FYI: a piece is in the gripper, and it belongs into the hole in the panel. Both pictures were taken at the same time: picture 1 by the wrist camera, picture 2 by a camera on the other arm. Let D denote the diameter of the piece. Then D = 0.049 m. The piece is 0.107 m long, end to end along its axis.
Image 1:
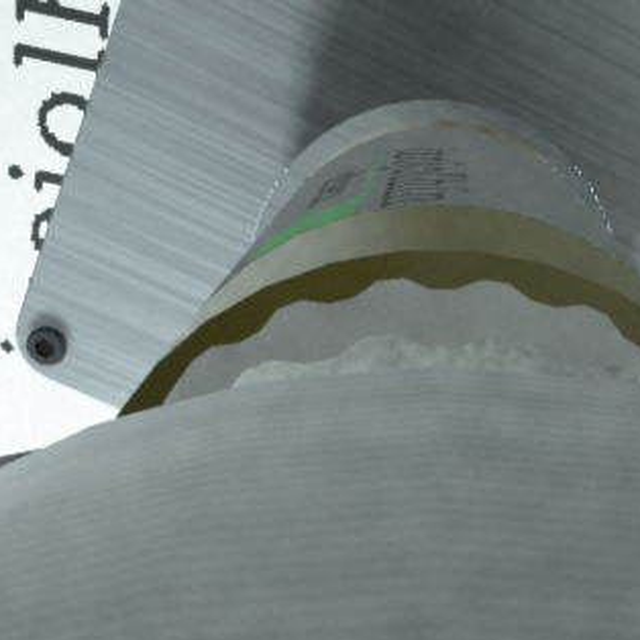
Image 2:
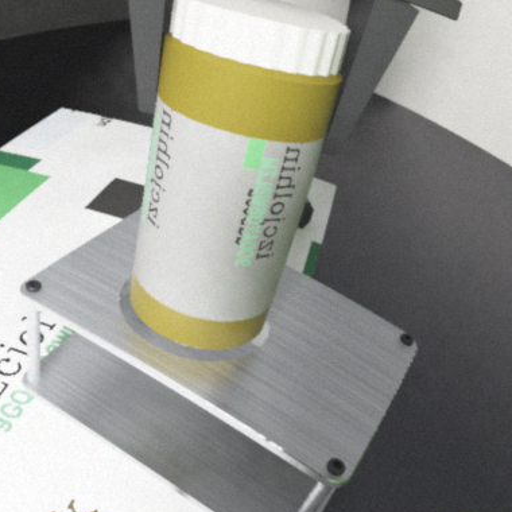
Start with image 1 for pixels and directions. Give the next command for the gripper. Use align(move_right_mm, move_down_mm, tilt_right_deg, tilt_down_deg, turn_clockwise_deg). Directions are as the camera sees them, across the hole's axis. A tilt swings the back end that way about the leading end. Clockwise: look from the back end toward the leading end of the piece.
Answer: align(-0.6, 0.5, 0, 0, 0)
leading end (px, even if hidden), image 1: (436, 294)
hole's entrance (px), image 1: (432, 297)
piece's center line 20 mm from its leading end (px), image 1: (436, 330)
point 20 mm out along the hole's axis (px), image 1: (431, 334)
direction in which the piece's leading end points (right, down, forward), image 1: [0.00, -0.40, 0.92]
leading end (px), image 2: (197, 306)
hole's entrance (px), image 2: (195, 307)
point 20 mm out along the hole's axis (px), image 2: (206, 262)
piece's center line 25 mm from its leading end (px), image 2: (211, 248)
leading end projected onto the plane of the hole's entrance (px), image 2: (197, 306)
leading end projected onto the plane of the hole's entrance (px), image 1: (436, 293)
